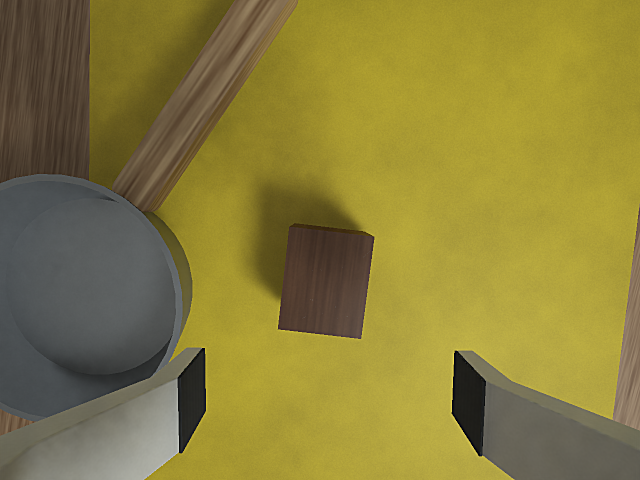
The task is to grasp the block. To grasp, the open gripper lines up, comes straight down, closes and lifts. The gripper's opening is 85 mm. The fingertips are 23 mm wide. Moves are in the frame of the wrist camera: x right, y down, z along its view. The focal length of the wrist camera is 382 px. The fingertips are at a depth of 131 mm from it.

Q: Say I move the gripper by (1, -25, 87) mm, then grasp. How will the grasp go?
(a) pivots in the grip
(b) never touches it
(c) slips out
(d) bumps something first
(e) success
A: e

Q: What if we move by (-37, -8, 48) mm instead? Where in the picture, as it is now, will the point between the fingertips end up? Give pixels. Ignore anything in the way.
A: (247, 326)

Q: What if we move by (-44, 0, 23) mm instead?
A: (218, 359)
